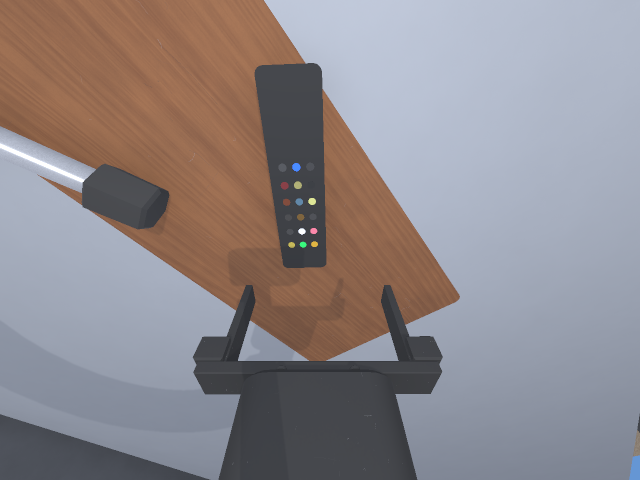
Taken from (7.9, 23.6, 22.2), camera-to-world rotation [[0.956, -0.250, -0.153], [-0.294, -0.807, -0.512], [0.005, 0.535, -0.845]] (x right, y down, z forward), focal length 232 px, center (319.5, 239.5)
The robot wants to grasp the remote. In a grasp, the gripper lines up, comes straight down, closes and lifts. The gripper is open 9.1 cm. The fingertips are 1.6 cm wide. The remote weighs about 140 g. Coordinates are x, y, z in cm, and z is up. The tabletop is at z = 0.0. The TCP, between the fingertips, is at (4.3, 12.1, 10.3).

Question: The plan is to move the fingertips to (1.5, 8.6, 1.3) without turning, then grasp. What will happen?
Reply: It's held firmly, and lifts cleanly.

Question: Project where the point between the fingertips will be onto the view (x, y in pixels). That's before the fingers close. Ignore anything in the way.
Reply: (304, 262)
